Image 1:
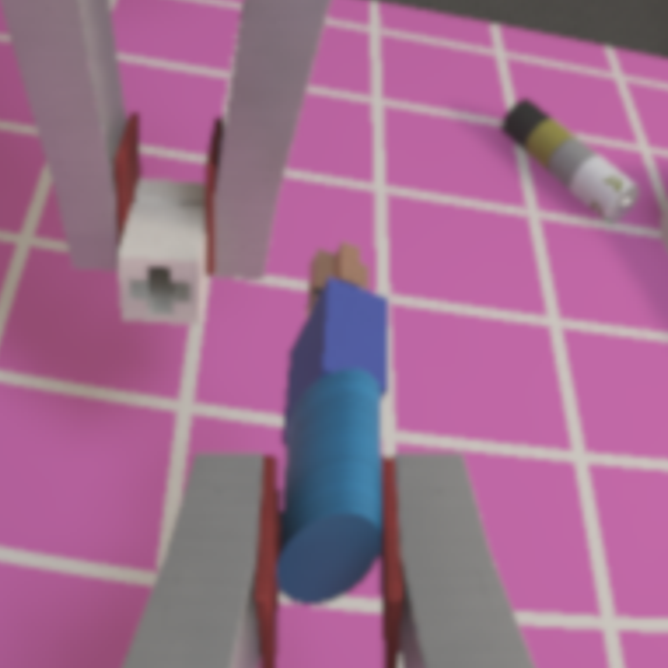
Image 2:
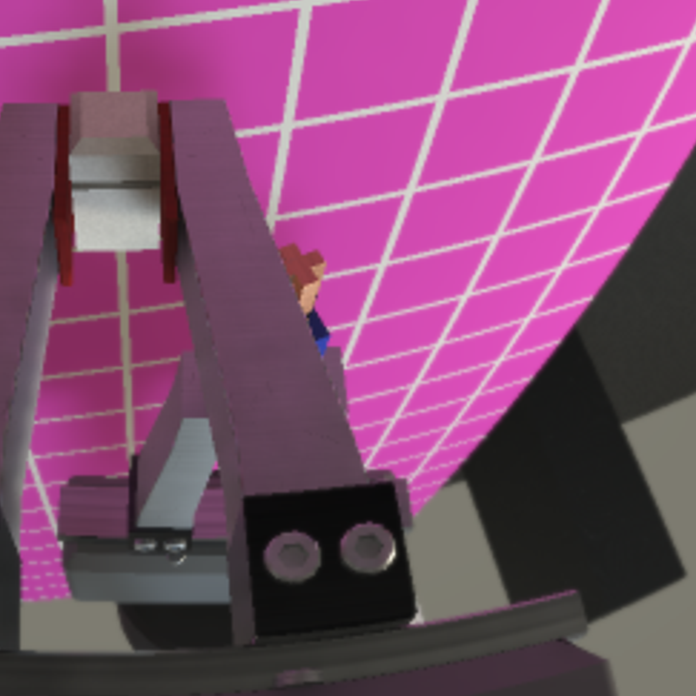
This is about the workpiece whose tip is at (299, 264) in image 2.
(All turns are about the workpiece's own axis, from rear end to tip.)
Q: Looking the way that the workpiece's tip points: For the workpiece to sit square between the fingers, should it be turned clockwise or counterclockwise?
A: counterclockwise

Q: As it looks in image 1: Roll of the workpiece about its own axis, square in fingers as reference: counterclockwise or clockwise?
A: clockwise

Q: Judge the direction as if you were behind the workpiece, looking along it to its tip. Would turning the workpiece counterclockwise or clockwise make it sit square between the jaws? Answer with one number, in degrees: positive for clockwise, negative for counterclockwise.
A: -23

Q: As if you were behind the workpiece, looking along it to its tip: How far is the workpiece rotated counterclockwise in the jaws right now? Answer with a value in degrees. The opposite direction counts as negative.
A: -23
